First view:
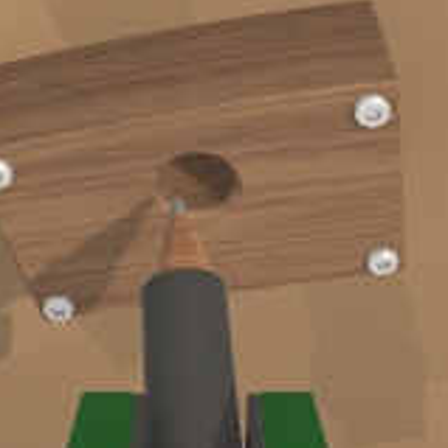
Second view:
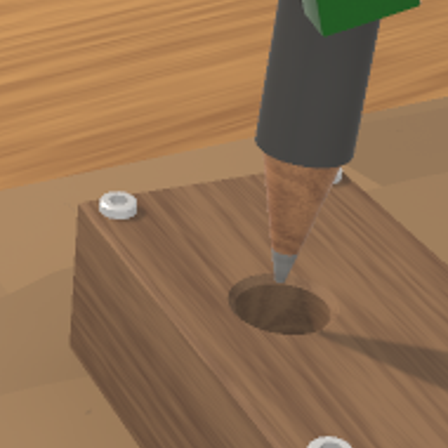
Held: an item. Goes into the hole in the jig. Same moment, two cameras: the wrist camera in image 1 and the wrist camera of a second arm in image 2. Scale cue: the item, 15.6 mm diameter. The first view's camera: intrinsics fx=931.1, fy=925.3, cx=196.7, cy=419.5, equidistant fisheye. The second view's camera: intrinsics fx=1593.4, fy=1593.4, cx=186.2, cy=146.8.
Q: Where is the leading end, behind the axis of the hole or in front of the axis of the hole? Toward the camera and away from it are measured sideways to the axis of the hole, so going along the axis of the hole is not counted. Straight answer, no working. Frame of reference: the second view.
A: in front
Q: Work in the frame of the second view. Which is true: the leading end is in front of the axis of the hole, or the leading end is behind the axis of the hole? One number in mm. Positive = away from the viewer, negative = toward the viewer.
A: -5
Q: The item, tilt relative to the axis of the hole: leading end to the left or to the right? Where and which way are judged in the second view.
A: left
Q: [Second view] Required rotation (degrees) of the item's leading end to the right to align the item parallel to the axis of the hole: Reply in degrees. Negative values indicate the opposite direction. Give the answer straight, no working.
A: 3
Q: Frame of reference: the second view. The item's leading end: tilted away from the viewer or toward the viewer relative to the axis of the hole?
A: toward
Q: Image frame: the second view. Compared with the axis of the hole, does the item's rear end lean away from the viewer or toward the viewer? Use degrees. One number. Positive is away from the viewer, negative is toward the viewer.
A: 3
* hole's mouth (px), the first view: [196, 187]
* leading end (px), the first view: [177, 200]
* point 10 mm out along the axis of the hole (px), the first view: [197, 220]
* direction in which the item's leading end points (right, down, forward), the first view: [-0.06, -0.86, 0.51]
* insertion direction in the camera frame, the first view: [-0.02, -0.83, 0.56]
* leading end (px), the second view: [279, 280]
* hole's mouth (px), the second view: [283, 303]
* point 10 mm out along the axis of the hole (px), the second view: [290, 251]
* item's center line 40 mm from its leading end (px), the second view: [321, 52]
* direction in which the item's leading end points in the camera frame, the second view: [-0.14, 0.90, 0.41]
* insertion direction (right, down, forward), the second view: [-0.08, 0.89, 0.46]
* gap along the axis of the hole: 7 mm
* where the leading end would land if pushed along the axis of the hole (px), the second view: [274, 317]
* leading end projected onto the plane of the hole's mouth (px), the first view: [176, 177]
